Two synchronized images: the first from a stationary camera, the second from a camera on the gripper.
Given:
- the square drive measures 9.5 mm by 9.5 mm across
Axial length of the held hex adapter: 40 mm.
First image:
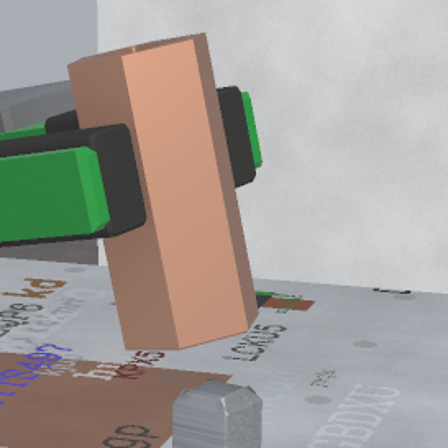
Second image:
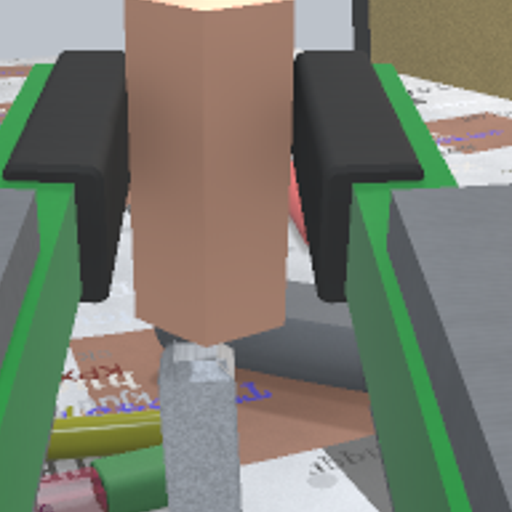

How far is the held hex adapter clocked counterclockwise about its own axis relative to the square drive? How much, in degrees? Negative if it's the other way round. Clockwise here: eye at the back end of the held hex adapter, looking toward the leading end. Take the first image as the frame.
-5.0
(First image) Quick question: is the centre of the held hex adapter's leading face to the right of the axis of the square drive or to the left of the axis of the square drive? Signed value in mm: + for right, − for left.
-3.6
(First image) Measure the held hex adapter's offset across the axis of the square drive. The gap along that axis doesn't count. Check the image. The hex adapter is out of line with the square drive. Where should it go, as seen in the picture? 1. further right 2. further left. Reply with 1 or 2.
1
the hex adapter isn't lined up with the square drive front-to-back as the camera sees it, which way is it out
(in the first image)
forward, toward the camera
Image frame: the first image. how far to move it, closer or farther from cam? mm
farther, 0.7 mm
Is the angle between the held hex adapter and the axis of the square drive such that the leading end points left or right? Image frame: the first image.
right
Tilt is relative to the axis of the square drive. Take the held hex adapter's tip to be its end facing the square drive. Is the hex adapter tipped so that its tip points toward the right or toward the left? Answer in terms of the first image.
Its tip points toward the right.
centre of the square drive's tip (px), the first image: (217, 388)
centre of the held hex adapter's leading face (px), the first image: (192, 333)
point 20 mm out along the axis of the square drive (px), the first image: (219, 250)
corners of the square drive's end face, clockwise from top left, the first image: (179, 389), (210, 376), (256, 386), (225, 399)
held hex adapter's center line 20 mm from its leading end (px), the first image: (165, 194)
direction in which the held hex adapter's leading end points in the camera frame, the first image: [0.21, 0.96, 0.20]
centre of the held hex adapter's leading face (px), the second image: (213, 300)
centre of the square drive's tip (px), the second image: (195, 351)
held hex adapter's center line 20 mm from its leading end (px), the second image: (213, 156)
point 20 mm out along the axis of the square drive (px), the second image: (186, 206)
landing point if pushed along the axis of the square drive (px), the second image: (216, 359)
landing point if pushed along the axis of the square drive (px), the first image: (192, 389)
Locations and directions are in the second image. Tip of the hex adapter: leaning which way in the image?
Left
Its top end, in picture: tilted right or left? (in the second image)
right
